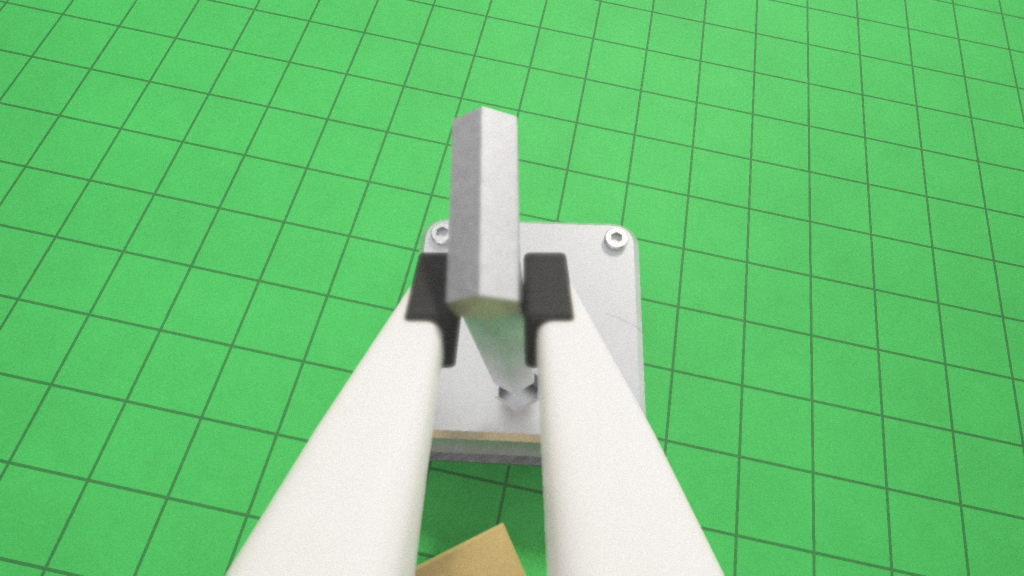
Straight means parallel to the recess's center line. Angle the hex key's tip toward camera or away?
toward
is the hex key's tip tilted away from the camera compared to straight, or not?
yes
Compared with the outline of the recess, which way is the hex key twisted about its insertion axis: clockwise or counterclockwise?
It's twisted counterclockwise.
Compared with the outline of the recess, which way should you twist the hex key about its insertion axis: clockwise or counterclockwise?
Twist it clockwise.
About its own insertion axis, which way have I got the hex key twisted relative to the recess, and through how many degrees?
Counterclockwise, through 2.9 degrees.
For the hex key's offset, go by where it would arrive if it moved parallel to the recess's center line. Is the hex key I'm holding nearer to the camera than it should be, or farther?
It's nearer than it should be.
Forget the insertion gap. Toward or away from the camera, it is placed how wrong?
Too much toward the camera
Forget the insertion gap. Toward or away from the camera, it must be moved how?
Away from the camera
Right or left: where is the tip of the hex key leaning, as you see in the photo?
right
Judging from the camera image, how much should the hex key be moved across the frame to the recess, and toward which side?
1 mm toward the right
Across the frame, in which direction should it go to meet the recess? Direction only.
right
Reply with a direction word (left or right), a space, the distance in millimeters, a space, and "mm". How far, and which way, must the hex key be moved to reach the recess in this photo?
right 1 mm
